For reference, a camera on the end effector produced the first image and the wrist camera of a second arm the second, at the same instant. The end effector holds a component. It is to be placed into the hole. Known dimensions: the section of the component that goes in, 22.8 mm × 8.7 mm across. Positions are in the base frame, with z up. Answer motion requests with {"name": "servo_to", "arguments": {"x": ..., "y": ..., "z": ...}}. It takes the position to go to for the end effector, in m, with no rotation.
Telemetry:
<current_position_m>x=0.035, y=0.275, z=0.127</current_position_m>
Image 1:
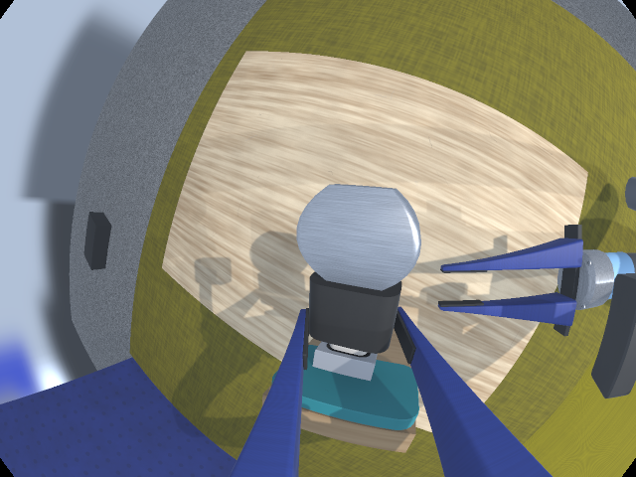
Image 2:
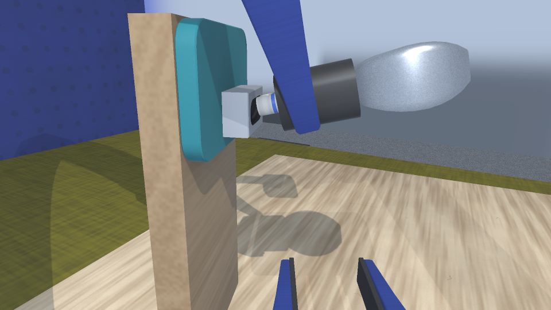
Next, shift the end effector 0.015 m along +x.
{"name": "servo_to", "arguments": {"x": 0.050, "y": 0.275, "z": 0.127}}
